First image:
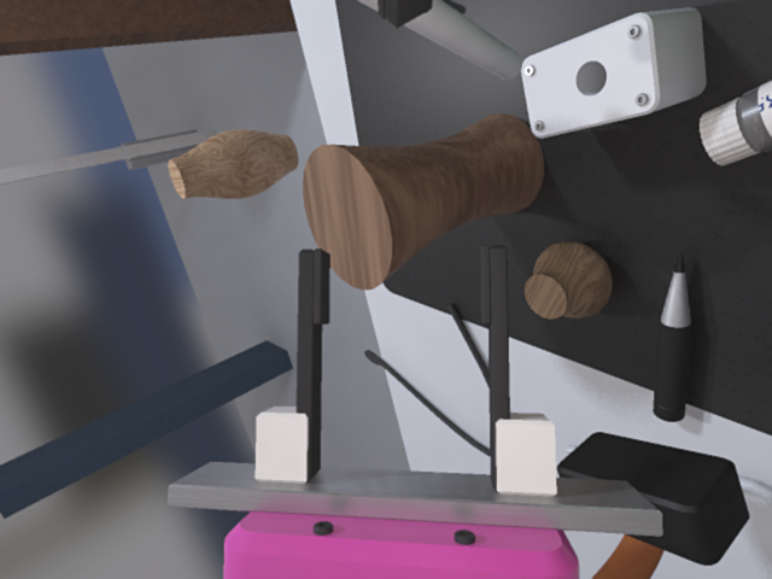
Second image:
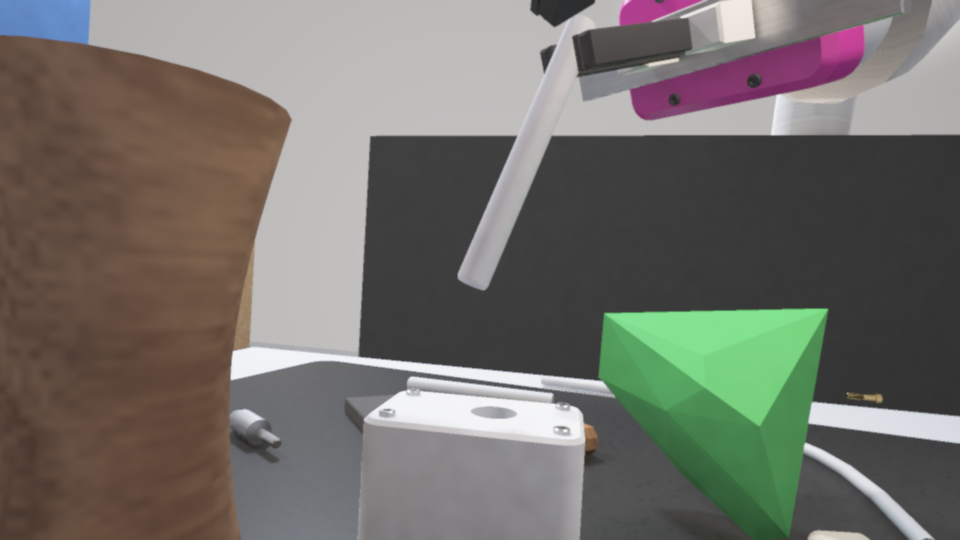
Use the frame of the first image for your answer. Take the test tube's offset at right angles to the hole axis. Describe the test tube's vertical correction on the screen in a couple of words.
Move it down
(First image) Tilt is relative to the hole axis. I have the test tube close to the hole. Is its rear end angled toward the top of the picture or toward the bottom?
Top
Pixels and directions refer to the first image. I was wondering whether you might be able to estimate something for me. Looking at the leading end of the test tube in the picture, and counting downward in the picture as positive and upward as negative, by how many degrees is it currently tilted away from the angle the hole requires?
+15°
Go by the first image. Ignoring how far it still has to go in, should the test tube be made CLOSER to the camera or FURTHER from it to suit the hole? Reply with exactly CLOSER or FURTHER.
CLOSER
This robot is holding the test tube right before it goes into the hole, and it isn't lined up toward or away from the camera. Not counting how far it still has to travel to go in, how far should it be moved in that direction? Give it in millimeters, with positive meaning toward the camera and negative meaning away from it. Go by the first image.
+11.2 mm
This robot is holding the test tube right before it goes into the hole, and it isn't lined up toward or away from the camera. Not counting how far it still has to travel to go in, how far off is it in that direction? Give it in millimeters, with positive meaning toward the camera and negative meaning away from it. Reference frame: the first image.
-11.2 mm
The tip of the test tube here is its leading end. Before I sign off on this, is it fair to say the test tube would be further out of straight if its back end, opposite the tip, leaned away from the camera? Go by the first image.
No
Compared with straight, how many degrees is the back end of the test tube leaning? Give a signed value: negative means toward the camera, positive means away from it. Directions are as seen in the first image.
-17°
